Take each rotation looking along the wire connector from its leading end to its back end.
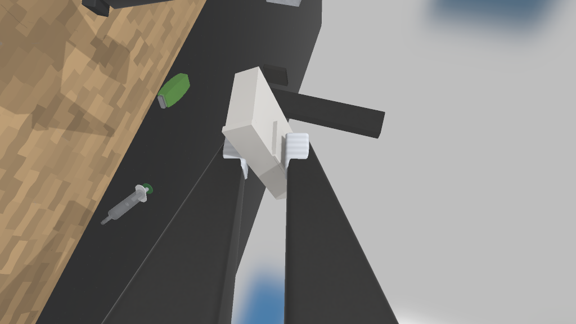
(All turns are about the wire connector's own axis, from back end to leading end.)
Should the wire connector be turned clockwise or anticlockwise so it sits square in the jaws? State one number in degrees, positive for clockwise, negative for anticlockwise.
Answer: -19.6
